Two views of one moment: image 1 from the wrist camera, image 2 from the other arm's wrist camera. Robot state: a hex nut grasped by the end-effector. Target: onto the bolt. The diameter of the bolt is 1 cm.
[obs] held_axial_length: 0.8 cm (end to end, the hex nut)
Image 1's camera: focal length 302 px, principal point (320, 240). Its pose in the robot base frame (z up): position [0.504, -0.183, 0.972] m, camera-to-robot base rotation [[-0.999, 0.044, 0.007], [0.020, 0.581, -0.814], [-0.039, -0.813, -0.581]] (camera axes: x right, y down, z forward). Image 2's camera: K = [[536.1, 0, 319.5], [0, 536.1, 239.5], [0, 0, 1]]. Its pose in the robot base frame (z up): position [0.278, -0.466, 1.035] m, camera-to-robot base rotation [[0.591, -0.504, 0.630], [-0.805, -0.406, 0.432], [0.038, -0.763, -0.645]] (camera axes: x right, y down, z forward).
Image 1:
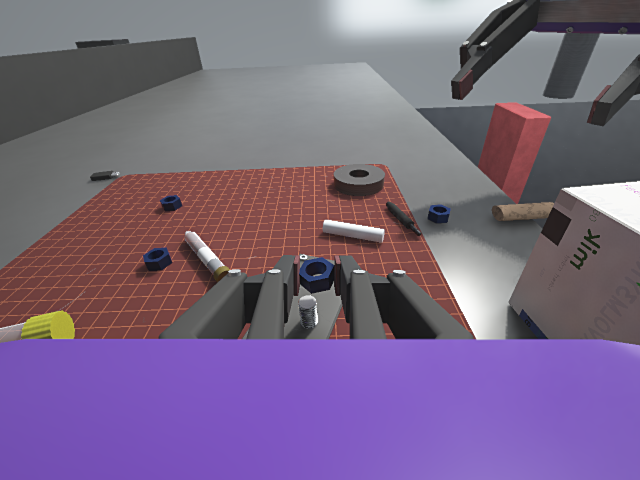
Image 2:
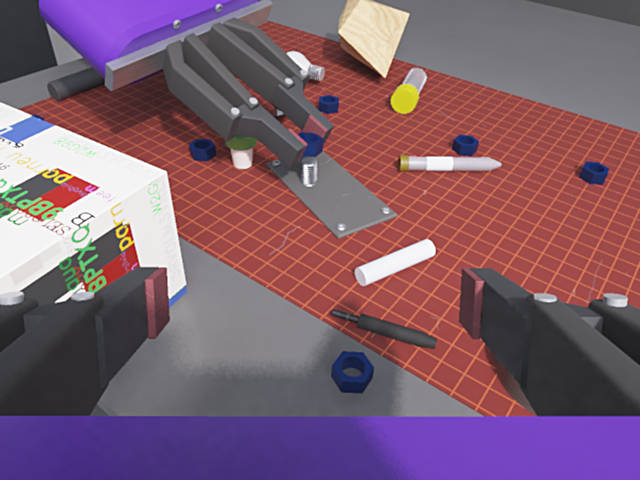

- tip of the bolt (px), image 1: (307, 301)
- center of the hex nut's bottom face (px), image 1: (318, 281)
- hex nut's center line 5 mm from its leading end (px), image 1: (316, 274)
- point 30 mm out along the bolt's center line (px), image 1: (303, 257)
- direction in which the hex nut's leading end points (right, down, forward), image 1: [0.13, 0.80, 0.58]
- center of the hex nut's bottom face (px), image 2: (307, 150)
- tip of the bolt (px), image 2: (309, 161)
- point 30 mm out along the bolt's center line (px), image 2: (310, 117)
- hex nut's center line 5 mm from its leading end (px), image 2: (308, 143)
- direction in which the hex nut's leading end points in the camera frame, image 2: [-0.09, 0.81, 0.59]
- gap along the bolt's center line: 1.1 cm
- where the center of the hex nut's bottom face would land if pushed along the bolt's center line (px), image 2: (307, 166)
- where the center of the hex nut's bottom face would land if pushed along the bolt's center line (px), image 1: (319, 296)

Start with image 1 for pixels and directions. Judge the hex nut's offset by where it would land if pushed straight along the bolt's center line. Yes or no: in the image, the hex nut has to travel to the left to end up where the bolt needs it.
Yes

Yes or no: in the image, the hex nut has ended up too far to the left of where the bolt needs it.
No

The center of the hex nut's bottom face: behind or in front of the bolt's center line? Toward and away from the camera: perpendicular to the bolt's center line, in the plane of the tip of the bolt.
behind

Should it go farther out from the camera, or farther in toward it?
Farther in toward the camera, 3 mm.

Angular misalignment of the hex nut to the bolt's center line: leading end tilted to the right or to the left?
right

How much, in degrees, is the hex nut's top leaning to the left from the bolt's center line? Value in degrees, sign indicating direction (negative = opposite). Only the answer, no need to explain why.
+5

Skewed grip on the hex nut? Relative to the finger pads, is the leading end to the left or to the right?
right

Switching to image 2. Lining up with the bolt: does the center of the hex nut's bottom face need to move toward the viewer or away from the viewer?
away
